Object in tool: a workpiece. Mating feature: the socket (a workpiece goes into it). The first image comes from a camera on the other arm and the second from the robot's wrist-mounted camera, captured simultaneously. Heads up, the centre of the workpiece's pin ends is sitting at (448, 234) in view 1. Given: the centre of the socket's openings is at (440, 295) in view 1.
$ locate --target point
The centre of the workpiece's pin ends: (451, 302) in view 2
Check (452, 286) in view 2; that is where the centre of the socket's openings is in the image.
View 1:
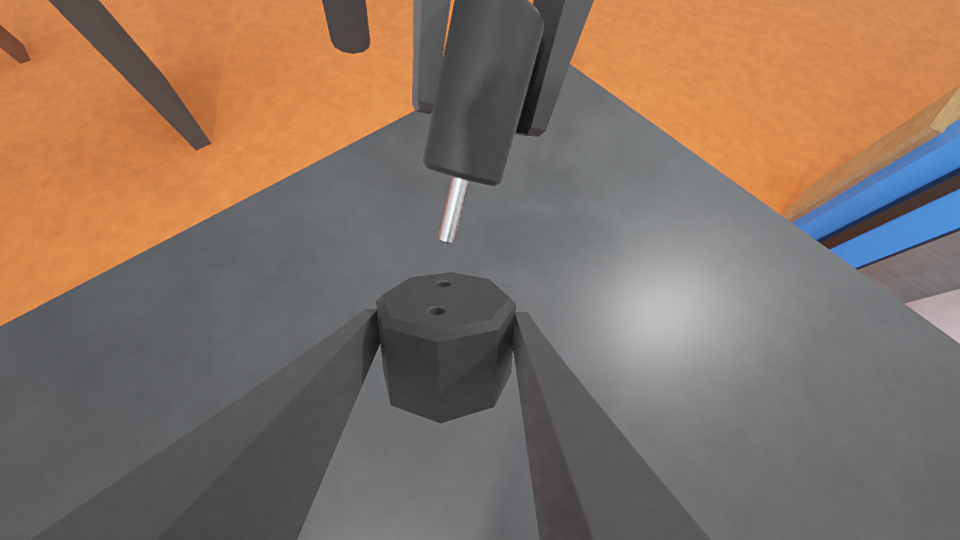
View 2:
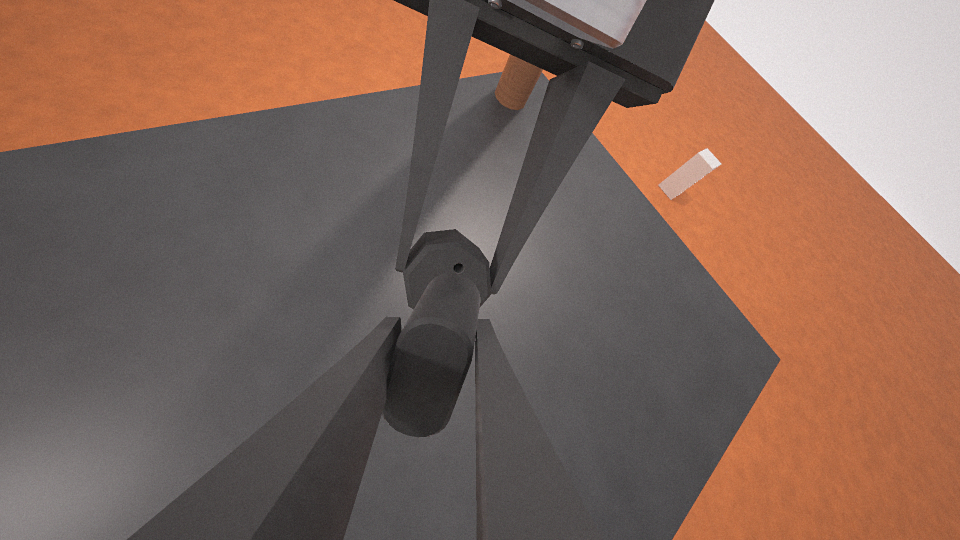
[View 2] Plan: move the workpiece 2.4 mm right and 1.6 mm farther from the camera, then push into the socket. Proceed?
Not yet. Swing the workpiece's back end 14° right and 4° farther from the camera, pivoting on its tip. Then make that move, and slide it straight in.
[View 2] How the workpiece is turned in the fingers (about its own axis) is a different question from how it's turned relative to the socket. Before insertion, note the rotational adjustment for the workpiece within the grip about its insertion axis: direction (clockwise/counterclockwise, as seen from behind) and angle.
Counterclockwise, 16°
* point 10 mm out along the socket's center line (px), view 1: (439, 266)
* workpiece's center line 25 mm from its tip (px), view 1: (469, 145)
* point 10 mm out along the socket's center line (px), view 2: (455, 294)
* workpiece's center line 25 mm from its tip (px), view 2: (441, 331)
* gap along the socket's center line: 20.0 mm
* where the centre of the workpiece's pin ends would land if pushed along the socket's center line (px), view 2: (447, 284)
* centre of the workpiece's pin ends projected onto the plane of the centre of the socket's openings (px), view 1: (449, 296)
